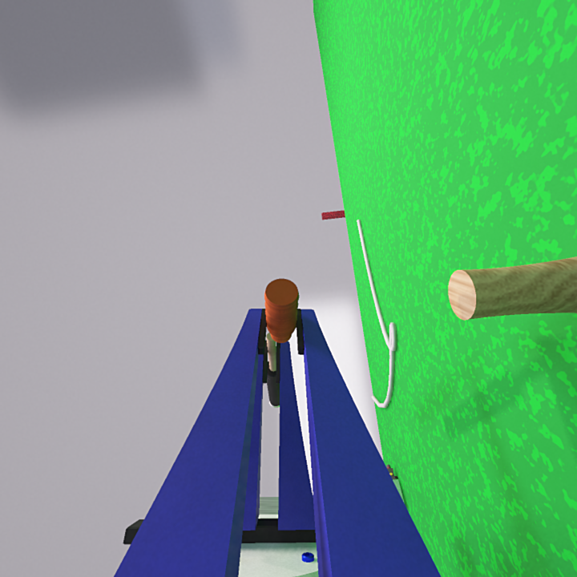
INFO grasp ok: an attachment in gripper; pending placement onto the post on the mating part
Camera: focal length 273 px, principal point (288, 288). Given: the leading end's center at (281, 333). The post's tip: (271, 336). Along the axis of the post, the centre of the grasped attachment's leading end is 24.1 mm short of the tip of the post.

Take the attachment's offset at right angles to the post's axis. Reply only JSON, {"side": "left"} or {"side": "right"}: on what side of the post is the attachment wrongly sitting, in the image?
{"side": "right"}
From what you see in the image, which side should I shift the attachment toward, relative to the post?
The left
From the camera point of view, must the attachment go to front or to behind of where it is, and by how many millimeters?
To behind, 11.0 mm
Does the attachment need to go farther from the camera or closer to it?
Farther from the camera, by 11.0 mm.
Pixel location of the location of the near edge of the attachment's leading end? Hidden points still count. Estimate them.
(281, 343)
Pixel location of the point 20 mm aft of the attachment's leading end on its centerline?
(281, 310)
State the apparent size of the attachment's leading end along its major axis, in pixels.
21 px
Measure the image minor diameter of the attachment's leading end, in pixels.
19 px
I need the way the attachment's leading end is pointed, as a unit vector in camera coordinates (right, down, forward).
[-0.03, 0.59, 0.80]
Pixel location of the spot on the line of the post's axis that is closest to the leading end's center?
(269, 313)
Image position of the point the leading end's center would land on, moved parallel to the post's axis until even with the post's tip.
(281, 354)
